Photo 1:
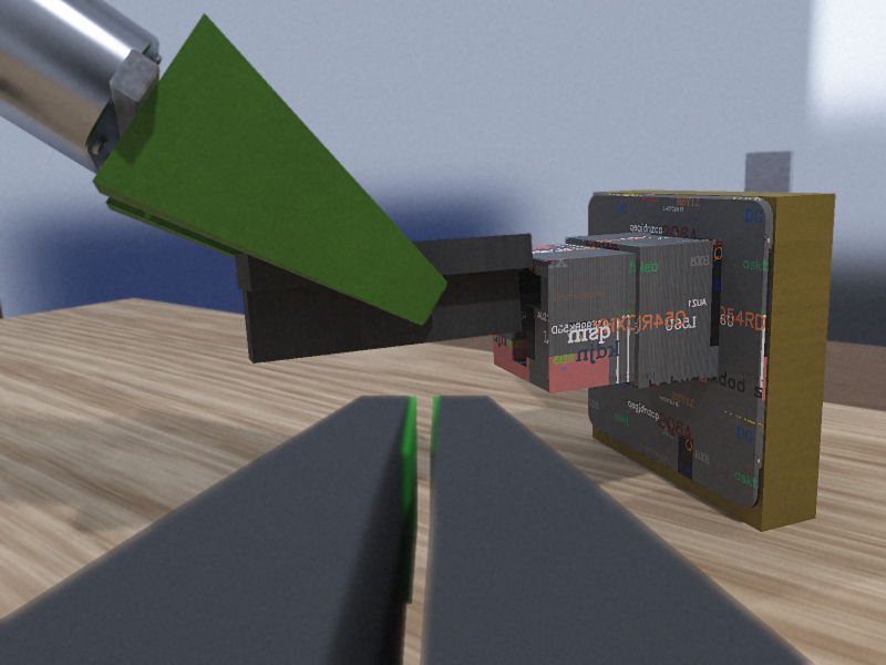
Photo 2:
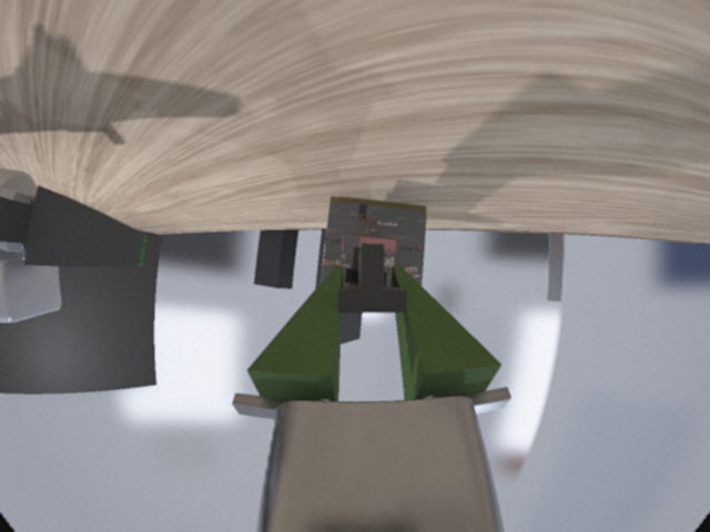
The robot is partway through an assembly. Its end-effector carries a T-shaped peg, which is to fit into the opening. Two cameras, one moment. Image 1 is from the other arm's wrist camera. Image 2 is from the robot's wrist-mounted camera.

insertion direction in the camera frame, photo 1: [0.93, -0.10, 0.36]
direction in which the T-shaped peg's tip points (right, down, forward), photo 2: [0.00, 0.09, 1.00]
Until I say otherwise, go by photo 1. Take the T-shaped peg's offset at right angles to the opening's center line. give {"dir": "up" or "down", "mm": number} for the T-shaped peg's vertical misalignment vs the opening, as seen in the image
{"dir": "up", "mm": 10.7}
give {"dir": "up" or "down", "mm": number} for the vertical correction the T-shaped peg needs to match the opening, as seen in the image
{"dir": "down", "mm": 10.7}
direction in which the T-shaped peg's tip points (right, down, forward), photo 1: [0.93, -0.10, 0.36]
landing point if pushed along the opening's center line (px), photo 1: (518, 282)
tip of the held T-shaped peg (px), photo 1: (511, 282)
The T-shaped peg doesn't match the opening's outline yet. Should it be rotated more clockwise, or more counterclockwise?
It should be rotated more clockwise.
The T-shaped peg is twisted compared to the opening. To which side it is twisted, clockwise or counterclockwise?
Counterclockwise
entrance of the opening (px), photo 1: (518, 317)
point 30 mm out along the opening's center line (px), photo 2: (369, 261)
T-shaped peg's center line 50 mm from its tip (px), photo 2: (369, 278)
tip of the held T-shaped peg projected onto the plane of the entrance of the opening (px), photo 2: (365, 279)
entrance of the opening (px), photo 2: (367, 263)
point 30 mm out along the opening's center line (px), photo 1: (427, 327)
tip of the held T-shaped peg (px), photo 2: (365, 279)
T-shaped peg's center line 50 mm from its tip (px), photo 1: (352, 297)
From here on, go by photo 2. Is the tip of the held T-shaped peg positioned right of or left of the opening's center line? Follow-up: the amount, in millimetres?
left, 1.5 mm
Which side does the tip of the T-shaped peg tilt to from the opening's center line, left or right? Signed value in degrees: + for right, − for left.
0
